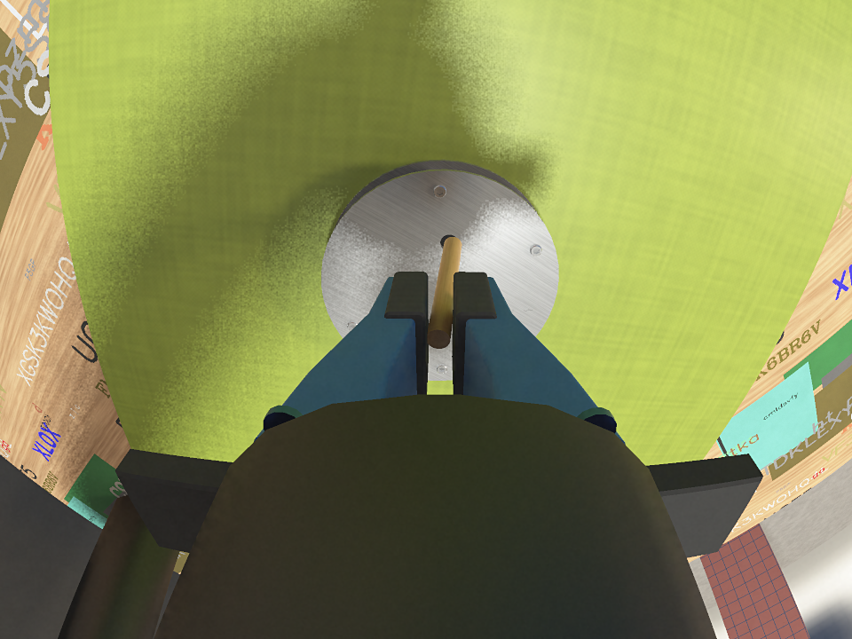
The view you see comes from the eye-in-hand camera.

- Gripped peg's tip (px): (452, 244)
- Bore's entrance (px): (449, 242)
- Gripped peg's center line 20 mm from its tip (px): (448, 276)
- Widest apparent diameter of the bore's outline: 18 px
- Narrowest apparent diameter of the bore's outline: 16 px
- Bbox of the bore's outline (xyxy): [440, 234, 458, 250]
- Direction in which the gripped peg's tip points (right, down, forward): [0.12, -0.59, 0.80]
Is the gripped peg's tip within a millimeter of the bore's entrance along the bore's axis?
No
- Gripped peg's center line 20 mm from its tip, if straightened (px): (457, 273)
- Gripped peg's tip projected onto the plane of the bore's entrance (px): (448, 218)
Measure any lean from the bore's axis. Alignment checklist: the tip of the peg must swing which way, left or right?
left
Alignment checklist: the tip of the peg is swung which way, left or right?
right
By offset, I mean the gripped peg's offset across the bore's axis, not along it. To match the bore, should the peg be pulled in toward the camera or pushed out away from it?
Pushed out
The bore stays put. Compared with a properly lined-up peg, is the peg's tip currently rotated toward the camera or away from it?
The tip is rotated 2° toward the camera.
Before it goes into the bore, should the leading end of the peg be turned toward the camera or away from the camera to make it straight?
away
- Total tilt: 8 degrees
